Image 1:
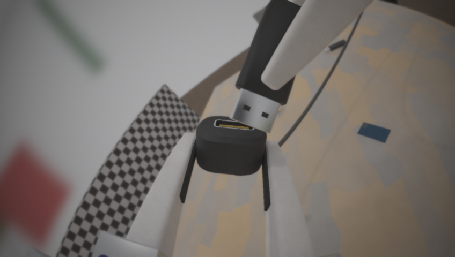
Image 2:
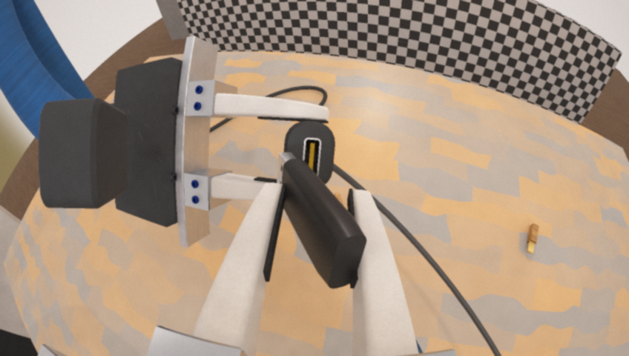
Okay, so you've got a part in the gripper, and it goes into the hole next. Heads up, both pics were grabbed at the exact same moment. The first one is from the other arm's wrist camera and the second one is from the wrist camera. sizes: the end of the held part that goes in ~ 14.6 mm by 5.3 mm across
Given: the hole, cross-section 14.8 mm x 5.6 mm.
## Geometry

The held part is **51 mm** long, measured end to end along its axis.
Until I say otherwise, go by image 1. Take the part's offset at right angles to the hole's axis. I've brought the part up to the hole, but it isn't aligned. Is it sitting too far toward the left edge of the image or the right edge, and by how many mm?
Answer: The right edge, 5 mm
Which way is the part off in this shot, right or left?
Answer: It's off to the right.
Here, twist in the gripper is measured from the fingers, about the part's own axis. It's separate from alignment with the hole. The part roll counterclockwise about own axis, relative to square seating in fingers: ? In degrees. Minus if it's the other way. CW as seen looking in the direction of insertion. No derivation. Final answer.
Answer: -4
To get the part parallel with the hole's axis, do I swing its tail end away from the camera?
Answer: no
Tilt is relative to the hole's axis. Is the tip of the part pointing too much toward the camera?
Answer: Yes
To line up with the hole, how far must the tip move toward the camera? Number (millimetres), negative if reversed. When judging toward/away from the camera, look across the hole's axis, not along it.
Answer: -10
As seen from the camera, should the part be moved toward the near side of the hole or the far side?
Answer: far
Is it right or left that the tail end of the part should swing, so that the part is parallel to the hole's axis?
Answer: left
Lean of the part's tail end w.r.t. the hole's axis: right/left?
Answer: right
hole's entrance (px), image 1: (234, 124)
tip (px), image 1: (249, 126)
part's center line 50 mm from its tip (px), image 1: (289, 9)
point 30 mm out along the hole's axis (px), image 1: (242, 47)
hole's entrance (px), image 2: (311, 158)
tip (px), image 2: (284, 170)
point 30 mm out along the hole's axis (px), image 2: (306, 168)
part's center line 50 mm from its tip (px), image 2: (345, 261)
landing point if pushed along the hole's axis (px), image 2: (286, 168)
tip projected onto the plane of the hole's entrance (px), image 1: (247, 138)
